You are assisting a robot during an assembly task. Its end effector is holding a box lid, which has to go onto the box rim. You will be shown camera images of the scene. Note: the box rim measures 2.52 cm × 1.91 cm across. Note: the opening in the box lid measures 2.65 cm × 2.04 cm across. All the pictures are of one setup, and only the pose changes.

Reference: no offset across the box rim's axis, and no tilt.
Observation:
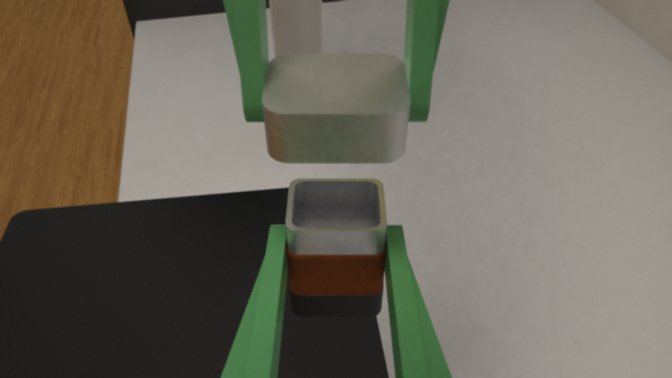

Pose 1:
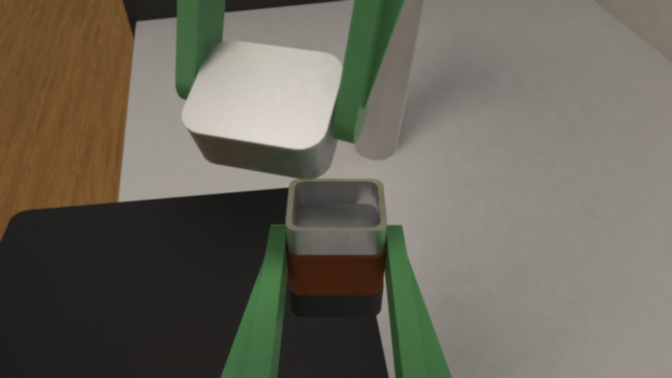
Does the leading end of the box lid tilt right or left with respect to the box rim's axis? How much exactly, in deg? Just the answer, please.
right, 6°

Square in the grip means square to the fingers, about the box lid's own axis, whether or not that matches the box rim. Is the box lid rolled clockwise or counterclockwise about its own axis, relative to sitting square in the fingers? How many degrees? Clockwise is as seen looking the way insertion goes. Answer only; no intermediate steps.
counterclockwise, 5°

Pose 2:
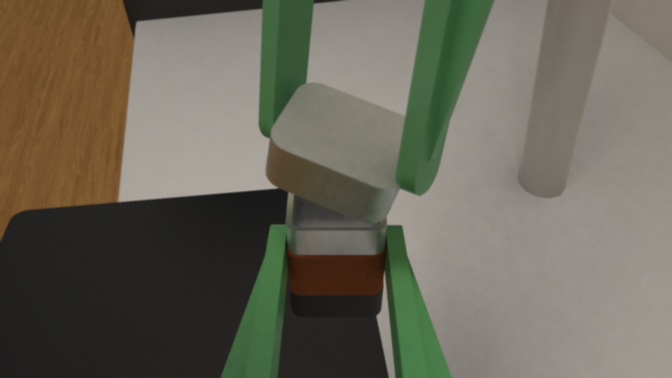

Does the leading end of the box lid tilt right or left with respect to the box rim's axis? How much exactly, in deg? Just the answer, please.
left, 11°

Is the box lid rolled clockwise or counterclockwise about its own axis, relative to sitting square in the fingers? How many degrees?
counterclockwise, 17°

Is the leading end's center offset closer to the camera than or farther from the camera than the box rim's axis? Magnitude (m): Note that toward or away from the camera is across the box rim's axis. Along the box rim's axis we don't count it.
closer, 0.0019 m

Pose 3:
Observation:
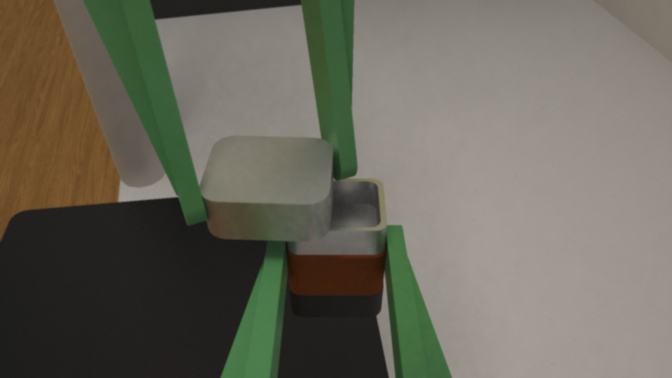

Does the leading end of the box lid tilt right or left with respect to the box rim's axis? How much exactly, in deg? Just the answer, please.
0°

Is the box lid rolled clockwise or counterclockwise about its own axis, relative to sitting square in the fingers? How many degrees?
clockwise, 27°

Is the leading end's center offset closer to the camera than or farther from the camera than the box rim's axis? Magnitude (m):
0.0000 m

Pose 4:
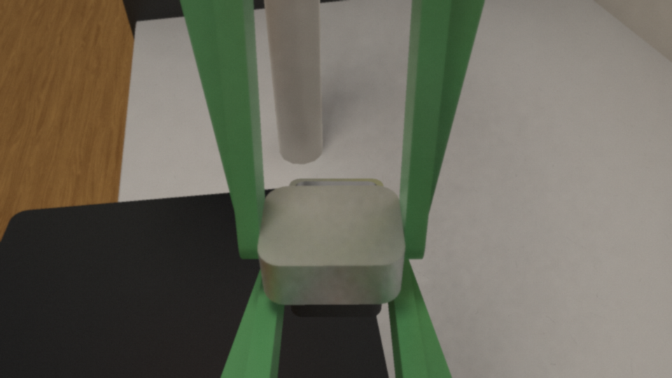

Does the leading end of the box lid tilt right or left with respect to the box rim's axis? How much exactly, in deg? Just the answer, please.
right, 1°

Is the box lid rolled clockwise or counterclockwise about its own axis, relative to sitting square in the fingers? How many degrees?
0°

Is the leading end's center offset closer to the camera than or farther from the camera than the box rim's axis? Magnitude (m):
closer, 0.0198 m

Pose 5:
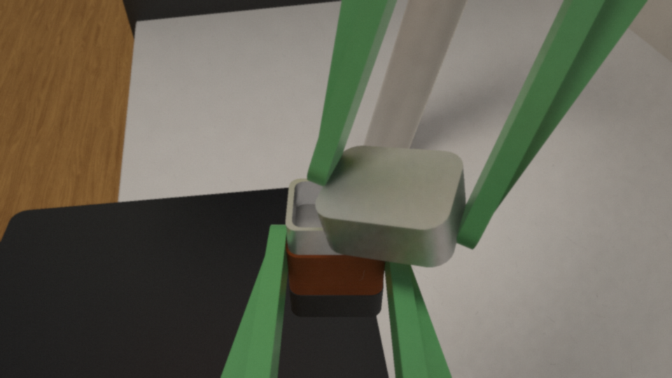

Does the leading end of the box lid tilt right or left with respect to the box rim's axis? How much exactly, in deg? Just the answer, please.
right, 12°

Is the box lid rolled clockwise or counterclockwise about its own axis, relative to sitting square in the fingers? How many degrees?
counterclockwise, 2°

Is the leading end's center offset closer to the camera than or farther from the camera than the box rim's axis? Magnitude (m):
closer, 0.0090 m

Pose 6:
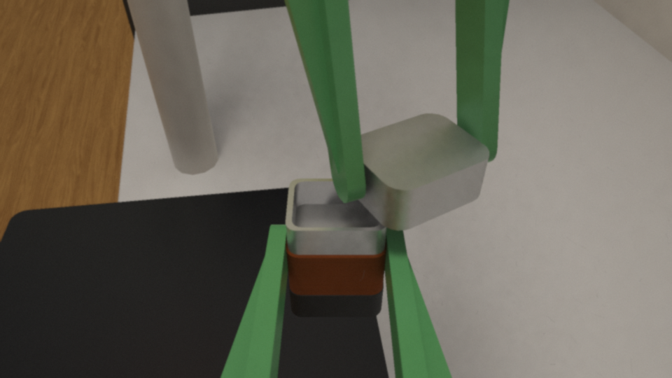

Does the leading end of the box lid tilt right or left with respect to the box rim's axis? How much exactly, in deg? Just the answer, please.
0°

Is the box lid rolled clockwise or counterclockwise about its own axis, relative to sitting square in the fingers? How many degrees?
counterclockwise, 9°

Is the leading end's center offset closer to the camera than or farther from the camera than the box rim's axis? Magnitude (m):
farther, 0.0058 m

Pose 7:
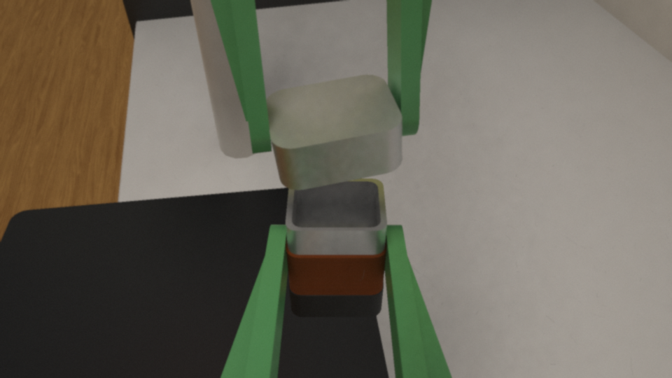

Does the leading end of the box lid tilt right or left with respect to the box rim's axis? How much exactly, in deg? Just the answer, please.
right, 5°

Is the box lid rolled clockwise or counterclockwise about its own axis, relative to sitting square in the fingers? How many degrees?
0°

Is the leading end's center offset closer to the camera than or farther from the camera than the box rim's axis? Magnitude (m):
farther, 0.0066 m
